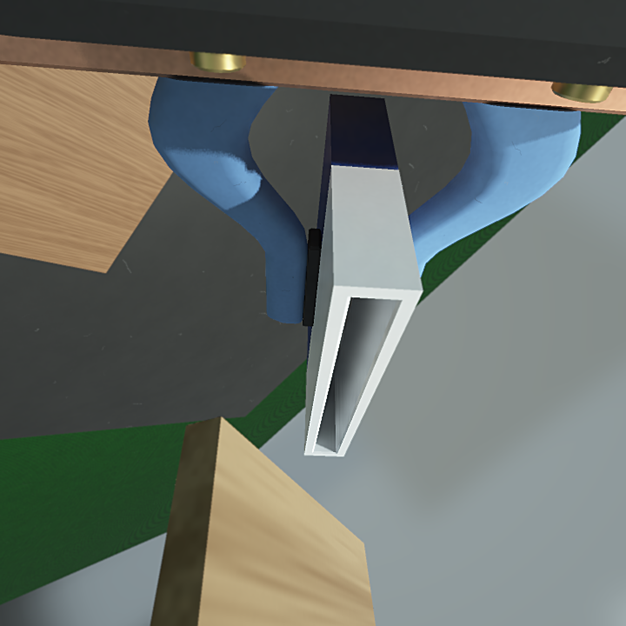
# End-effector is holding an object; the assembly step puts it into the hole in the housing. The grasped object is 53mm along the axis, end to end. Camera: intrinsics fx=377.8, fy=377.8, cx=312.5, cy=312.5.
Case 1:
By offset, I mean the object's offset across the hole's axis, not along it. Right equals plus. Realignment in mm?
6.0 mm

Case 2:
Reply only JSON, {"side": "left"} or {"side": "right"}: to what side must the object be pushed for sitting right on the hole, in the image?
{"side": "right"}

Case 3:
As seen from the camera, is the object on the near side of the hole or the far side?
far

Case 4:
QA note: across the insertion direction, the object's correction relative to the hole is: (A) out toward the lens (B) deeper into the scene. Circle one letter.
A

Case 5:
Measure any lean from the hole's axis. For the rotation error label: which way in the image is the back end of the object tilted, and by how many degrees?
Right, 5°

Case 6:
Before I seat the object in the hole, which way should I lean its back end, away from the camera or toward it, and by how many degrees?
Away from the camera, by 8 degrees.
